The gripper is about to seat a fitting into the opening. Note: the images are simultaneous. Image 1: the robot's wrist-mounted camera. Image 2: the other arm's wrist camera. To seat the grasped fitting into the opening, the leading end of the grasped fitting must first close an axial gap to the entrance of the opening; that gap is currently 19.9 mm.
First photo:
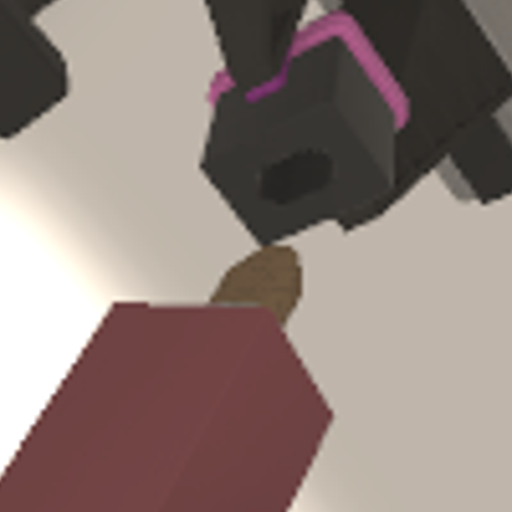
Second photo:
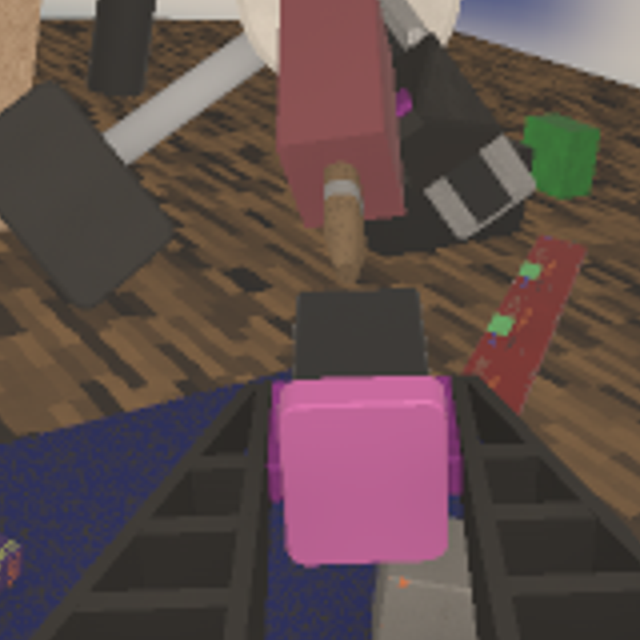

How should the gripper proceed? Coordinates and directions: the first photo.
Tilt the fitting's tail end 17 degrees to the right and 14 degrees nearer to the camera, pivoting on its leading end. Twist it 9 degrees anticlockwise, as seen from its tail end. Shift the fitting 1.9 mm further from the camera. Then push it straight in.

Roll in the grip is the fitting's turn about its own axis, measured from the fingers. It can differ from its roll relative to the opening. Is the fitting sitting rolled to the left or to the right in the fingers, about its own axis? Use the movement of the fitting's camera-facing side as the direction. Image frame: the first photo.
left
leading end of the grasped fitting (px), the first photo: (280, 253)
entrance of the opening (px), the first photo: (294, 178)
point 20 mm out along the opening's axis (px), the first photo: (281, 266)
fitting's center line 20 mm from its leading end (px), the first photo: (213, 370)
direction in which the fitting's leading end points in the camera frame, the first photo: [0.48, -0.61, 0.62]
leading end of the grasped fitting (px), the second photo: (346, 273)
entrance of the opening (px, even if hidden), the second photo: (360, 353)
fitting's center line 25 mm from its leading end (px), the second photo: (342, 150)
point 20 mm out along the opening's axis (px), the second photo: (357, 268)
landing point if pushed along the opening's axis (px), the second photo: (348, 359)
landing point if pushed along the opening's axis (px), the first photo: (293, 167)
